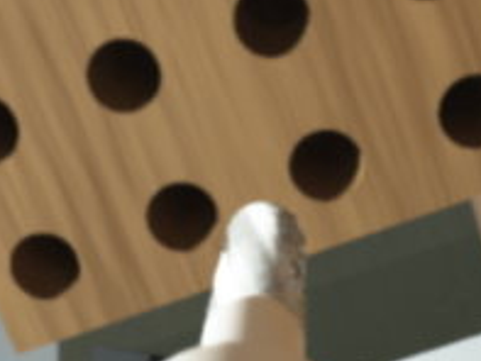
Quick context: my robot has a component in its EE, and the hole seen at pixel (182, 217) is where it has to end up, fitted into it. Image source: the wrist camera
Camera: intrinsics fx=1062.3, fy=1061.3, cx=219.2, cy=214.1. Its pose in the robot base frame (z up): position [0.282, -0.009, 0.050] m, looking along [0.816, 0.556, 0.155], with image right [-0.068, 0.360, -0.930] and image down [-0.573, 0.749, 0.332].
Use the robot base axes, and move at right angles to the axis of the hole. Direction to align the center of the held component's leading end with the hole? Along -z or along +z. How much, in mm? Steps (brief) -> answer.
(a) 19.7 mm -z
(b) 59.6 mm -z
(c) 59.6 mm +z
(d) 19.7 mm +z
Move right ≈ -18.3 mm, along [-0.17, 0.49, -0.86]
Move to the far side ≈ 7.7 mm, along [-0.29, 0.81, 0.52]
z: -18.3 × -0.86 + 7.7 × 0.52 = 19.7 mm
Final answer: d
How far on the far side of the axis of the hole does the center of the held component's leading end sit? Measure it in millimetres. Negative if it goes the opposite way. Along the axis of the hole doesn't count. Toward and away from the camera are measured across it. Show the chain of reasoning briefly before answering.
Tip at [266, 238], hole at [182, 217]
Gap along the axis ≈ 28.0 mm
Pushed straight in, it lands at [268, 199]
Its miss has a component of 32.8 px to the near side
Scale that way ≈ 4.25 px/mm
Offset = 32.8 / 4.25 = 7.7 mm
Final answer: -7.7
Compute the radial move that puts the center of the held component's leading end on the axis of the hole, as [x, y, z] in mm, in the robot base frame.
[1.0, -2.7, 19.7]
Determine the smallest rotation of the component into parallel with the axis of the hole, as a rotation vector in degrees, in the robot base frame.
[1, -2, 1]
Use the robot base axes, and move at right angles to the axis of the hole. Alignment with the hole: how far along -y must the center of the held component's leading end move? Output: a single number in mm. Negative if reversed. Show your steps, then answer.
Move right ≈ -18.3 mm, along [-0.17, 0.49, -0.86]
Move to the far side ≈ 7.7 mm, along [-0.29, 0.81, 0.52]
y: -18.3 × 0.49 + 7.7 × 0.81 = -2.7 mm
Final answer: 2.7
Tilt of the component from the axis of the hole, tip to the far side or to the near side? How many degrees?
near side, 1°
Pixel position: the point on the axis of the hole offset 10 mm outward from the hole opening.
[178, 230]
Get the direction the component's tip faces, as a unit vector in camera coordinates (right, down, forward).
[0.08, -0.31, 0.95]
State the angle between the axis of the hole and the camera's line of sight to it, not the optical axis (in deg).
18°
